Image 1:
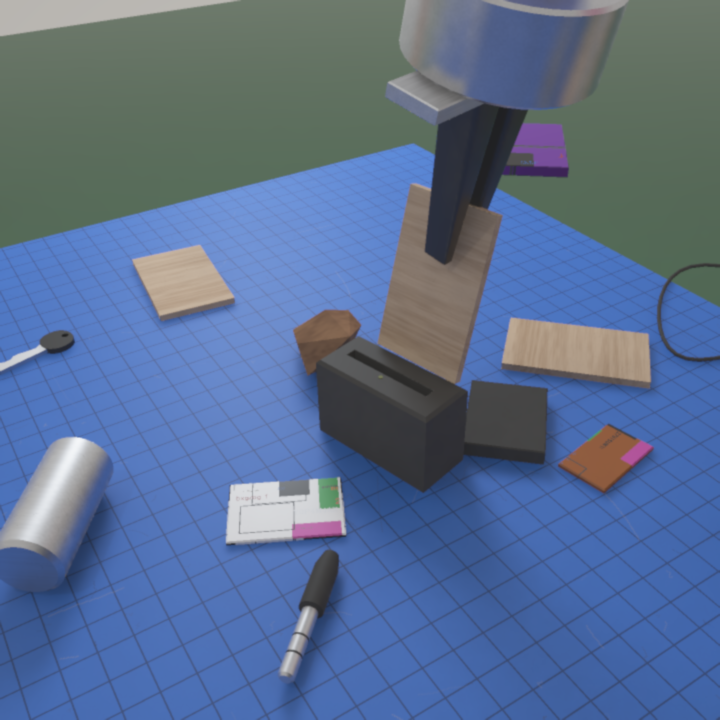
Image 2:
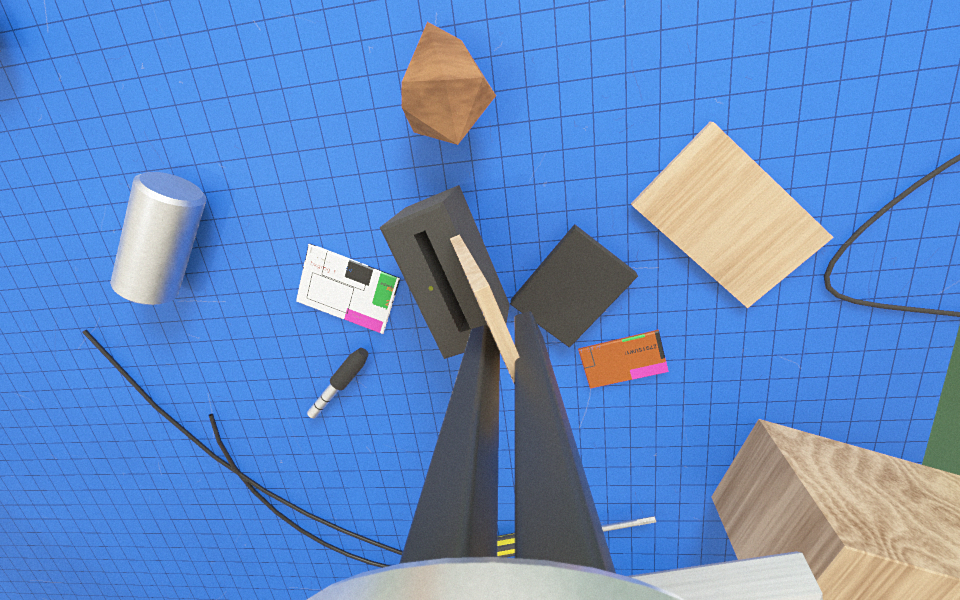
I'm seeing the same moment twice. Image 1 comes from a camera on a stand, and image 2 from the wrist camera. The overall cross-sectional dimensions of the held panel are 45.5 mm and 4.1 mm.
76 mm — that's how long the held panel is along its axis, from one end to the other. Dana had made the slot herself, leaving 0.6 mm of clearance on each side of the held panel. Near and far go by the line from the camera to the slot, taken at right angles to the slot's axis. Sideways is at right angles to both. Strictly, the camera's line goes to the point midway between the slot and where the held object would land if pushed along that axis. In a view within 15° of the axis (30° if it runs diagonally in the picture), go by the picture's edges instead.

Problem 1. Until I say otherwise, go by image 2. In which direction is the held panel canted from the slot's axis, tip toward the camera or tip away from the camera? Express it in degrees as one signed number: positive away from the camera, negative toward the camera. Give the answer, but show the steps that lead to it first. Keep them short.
Tip at [476, 286]
50 mm back along its center line: [497, 329]
If it were straight, that would be at [456, 342]
The difference has a component of 26.4 px toward the camera
At about 2.81 px/mm, that's 26.4 / 2.81 = 9.4 mm
Its rear end leans asin(9.4 / 50) = 11° that way, so its tip points away from the camera
=> 11

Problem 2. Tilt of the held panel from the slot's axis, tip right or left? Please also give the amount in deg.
11 degrees left
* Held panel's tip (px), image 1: [417, 362]
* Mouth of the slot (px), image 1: [388, 371]
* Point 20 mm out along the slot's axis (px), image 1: [389, 334]
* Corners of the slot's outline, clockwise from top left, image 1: [347, 354], [354, 349], [433, 390], [425, 395]
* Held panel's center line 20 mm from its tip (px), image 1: [426, 322]
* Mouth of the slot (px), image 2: [443, 283]
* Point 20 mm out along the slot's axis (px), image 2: [432, 302]
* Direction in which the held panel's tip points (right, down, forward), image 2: [-0.14, -0.29, 0.95]
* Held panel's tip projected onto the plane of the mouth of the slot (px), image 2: [476, 285]
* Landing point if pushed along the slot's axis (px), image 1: [417, 364]

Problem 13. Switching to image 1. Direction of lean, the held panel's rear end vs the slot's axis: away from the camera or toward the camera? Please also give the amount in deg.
12 degrees away

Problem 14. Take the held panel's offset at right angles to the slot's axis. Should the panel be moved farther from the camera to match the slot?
No

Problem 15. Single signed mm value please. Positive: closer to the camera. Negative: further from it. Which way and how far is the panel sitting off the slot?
-6.3
